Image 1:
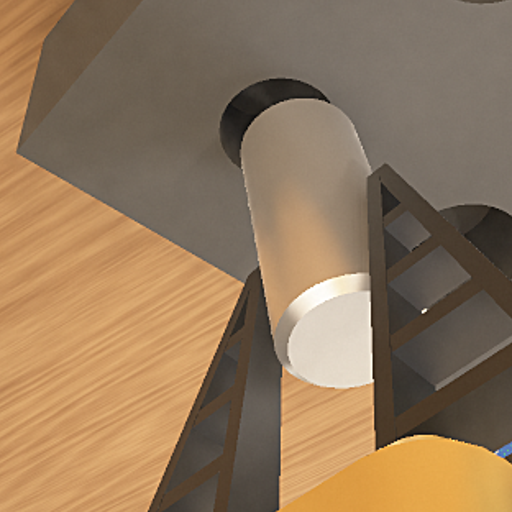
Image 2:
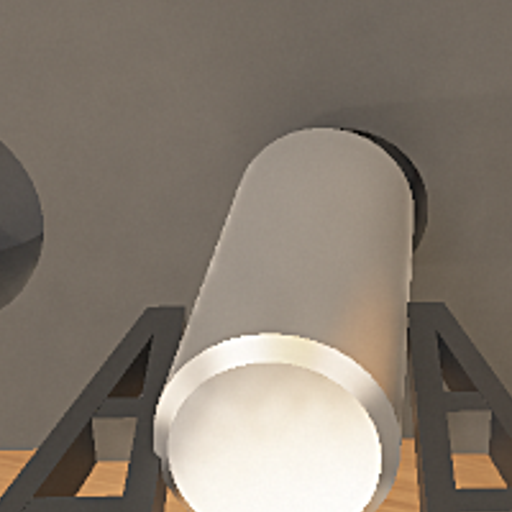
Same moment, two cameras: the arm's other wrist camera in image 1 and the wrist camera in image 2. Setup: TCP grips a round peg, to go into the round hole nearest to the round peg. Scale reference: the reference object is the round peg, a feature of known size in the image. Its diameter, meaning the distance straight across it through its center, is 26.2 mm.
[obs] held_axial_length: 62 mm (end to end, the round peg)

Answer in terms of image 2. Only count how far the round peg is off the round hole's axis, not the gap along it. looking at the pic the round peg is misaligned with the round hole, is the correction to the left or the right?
to the right
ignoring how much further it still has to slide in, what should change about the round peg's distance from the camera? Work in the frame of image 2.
make it farther
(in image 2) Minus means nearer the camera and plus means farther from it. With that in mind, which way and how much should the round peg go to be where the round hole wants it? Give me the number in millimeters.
+3 mm
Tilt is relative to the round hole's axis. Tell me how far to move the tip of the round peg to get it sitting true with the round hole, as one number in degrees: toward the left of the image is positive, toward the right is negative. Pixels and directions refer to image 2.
3°
